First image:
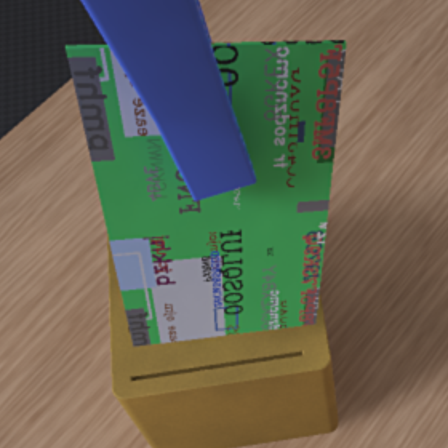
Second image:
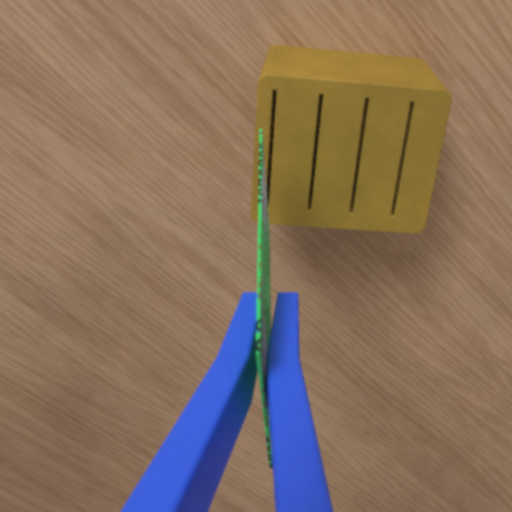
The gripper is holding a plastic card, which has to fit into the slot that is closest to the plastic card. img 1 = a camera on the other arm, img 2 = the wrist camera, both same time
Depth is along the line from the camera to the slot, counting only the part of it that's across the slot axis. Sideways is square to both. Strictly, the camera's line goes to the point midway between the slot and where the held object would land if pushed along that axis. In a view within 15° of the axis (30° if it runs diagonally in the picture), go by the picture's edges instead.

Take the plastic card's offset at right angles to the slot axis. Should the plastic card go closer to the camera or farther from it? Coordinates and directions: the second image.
Closer
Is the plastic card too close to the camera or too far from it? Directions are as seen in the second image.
Too far
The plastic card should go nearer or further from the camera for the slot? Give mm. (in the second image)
Nearer, 6 mm.
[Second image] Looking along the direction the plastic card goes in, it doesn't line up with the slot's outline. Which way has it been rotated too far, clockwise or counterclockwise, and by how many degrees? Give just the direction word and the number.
counterclockwise 6
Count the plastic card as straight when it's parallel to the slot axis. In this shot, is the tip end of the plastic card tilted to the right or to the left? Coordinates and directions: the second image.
It's tilted to the left.
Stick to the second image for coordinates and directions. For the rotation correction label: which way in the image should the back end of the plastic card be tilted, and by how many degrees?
Left, 6°
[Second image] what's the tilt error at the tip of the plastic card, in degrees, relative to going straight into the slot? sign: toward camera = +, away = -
+9°
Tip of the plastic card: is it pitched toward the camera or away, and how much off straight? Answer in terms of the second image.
Toward, 9°
